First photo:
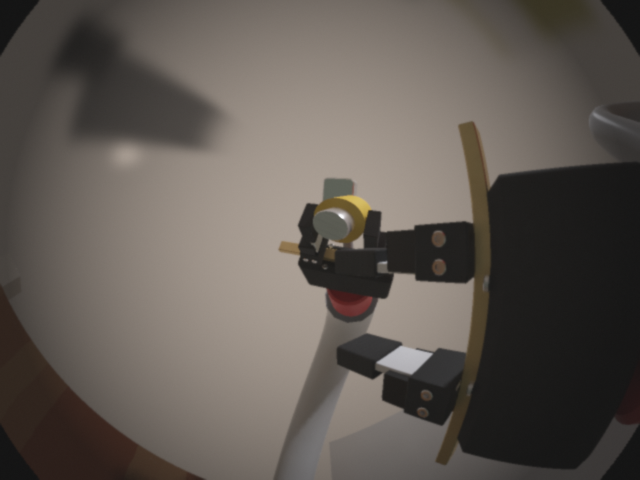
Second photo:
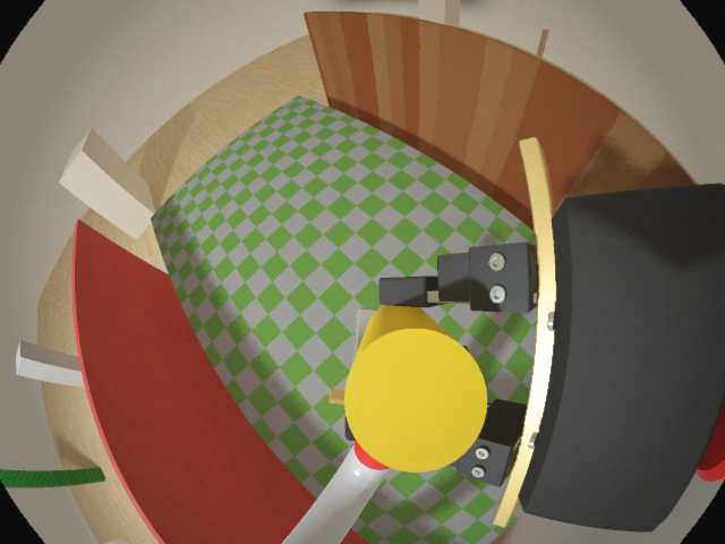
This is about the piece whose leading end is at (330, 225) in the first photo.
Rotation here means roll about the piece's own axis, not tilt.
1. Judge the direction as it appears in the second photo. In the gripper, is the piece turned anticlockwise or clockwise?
Anticlockwise
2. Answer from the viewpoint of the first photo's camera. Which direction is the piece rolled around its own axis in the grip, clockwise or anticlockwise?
Clockwise
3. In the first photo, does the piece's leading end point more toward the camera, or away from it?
Toward
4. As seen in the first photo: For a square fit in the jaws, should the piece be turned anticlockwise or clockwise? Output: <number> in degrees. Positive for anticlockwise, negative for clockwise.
15
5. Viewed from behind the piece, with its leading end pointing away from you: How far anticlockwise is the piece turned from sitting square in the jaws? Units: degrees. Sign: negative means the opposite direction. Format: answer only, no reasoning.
15
